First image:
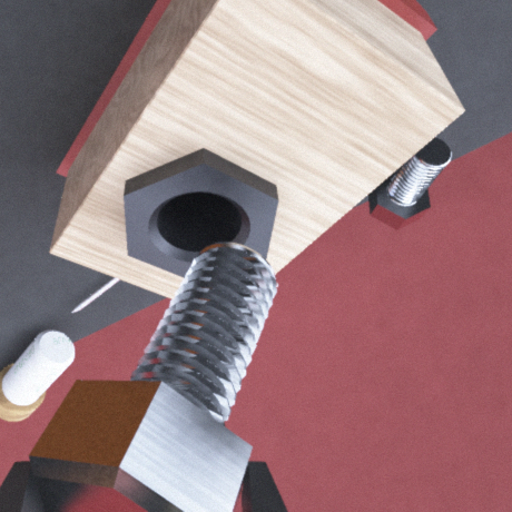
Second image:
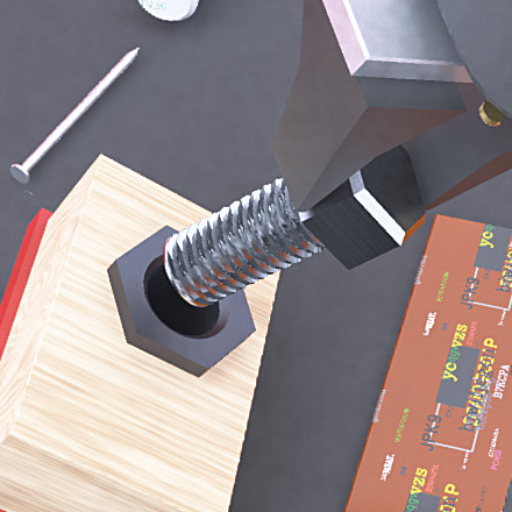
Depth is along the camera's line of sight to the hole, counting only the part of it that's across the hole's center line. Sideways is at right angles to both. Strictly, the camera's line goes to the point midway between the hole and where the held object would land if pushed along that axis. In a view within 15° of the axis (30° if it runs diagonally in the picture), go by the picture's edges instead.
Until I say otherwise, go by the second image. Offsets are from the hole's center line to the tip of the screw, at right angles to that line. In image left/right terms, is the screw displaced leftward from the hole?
Yes

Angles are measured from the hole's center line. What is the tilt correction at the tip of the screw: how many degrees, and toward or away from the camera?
15° away from the camera

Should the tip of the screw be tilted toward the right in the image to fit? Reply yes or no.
yes

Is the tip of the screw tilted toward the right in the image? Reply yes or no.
no

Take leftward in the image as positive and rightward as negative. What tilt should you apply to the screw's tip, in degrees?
-16°

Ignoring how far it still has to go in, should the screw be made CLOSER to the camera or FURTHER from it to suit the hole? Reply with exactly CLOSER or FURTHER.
FURTHER

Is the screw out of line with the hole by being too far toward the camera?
Yes
